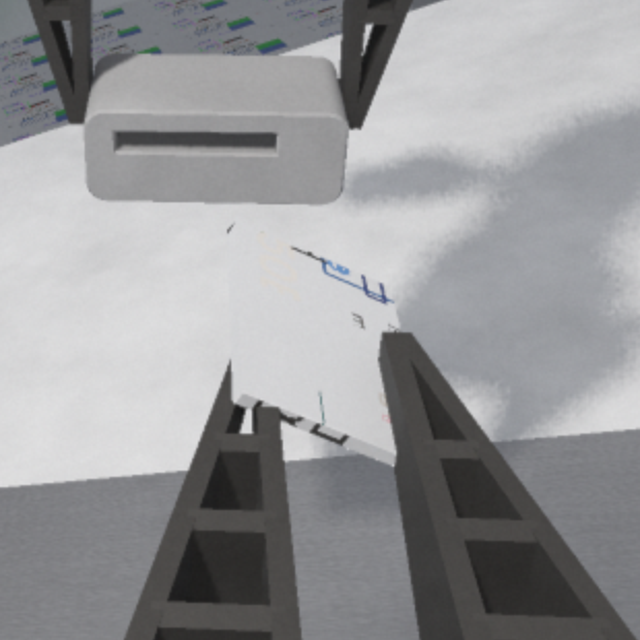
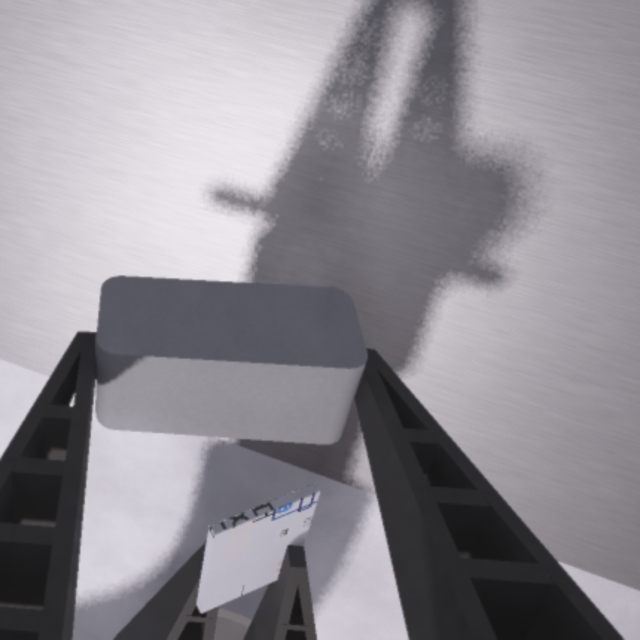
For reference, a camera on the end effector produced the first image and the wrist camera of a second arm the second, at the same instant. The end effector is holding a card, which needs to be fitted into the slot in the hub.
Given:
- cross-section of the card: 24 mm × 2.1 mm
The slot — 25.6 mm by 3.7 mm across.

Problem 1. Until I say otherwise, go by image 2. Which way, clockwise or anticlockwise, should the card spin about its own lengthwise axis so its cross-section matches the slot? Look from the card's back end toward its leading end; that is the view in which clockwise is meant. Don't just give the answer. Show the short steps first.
Across its leading end, its midline runs from (212, 530) to (317, 487)
Matched to the slot, that would run from (204, 503) to (328, 512)
So it's rolled about 27° clockwise
So: Anticlockwise
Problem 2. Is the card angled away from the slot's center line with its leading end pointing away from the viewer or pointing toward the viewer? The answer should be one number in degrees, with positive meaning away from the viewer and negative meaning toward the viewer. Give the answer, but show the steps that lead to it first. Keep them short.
Leading end at (265, 508)
30 mm back along its center line: (247, 583)
If it were straight, that would be at (246, 581)
The difference has a component of 1.5 px toward the viewer
At about 4.43 px/mm, that's 1.5 / 4.43 = 0.3 mm
Its back end leans asin(0.3 / 30) = 1° that way, so its leading end points away from the viewer
So: 1
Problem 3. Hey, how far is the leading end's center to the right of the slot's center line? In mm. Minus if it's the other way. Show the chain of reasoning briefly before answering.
Leading end at (265, 508), slot at (199, 409)
Gap along the axis ≈ 29.3 mm
Pushed straight in, it lands at (289, 416)
Its miss has a component of 90.5 px to the right
Scale that way ≈ 5.95 px/mm
Offset = 90.5 / 5.95 = 15.2 mm
So: 15.2
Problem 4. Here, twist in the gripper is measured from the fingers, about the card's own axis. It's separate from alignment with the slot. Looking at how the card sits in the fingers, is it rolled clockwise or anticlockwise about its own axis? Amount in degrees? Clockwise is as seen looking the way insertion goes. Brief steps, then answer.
Across its leading end, its midline runs from (212, 530) to (317, 487)
Square in the fingers, that would run from (204, 503) to (328, 512)
So it's rolled about 27° clockwise
So: 27 deg clockwise
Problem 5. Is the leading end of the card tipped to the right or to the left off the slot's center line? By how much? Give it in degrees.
1 deg left
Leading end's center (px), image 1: (309, 257)
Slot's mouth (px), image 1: (195, 143)
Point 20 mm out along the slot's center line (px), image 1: (194, 217)
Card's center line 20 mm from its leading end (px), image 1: (323, 360)
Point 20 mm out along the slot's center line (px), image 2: (189, 474)
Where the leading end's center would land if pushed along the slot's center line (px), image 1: (294, 143)
